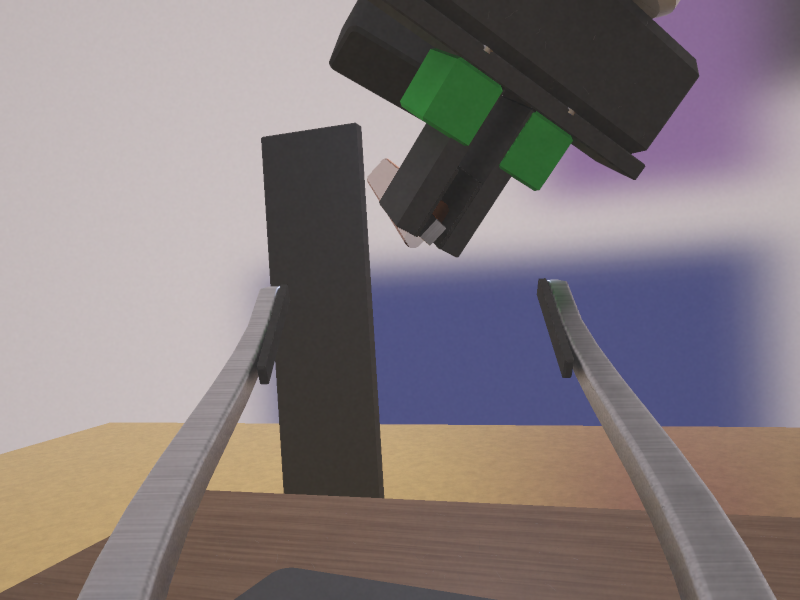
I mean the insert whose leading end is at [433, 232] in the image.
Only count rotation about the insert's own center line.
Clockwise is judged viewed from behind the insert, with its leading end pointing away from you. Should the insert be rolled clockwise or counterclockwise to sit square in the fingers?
clockwise
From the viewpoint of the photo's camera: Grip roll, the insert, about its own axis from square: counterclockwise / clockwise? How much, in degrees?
12° clockwise
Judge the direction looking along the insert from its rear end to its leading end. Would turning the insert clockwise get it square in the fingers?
yes
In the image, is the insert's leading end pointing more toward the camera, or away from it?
toward
